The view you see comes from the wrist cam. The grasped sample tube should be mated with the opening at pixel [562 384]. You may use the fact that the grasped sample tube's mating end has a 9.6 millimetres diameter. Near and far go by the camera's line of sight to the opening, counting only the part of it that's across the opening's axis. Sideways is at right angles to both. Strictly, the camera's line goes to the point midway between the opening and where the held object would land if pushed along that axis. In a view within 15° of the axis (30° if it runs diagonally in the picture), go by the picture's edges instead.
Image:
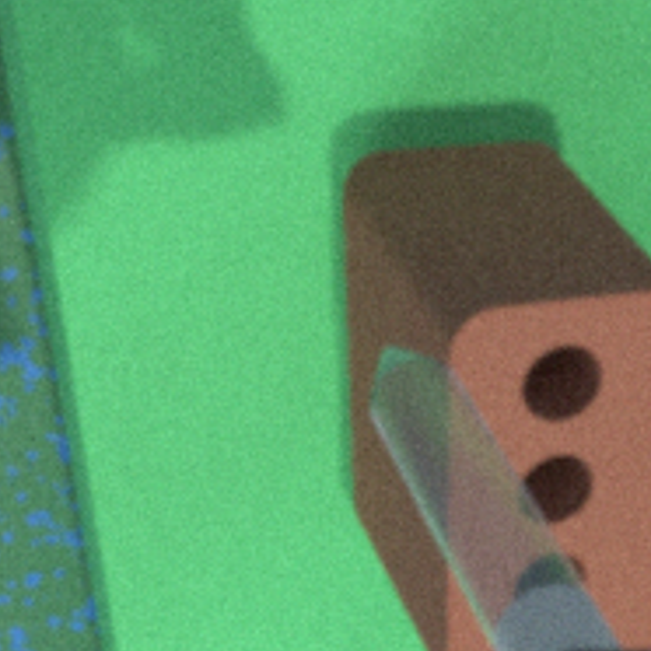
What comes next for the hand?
Move the grasped sample tube 14 mm right and 24 mm to the far side. Then guide it straight in.
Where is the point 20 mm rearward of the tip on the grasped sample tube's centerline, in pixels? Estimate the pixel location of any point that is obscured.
(451, 461)
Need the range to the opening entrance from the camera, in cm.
20.4 cm
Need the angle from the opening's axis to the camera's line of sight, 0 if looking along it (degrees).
37 degrees
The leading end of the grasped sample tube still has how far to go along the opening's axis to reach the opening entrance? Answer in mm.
12 mm
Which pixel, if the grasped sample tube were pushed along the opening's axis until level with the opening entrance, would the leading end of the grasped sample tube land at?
(360, 304)
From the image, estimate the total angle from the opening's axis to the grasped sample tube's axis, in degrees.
2 degrees
